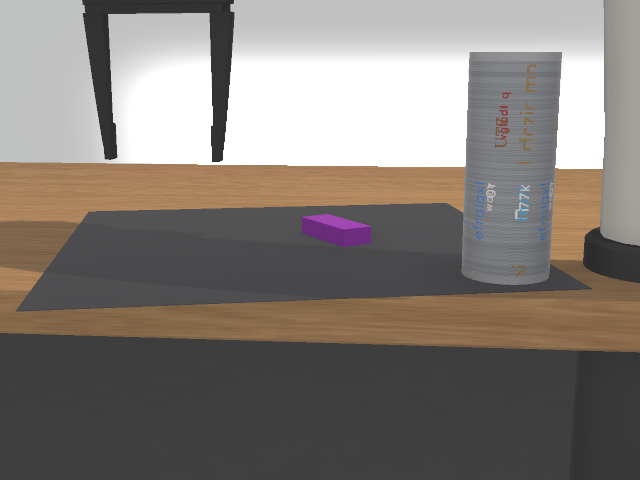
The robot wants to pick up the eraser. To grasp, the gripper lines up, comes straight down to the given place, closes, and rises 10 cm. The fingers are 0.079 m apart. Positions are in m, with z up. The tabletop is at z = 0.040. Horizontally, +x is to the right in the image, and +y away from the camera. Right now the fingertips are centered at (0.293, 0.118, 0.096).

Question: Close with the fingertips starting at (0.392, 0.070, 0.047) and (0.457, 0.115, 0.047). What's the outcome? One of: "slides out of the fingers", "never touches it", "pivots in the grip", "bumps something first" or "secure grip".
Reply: secure grip
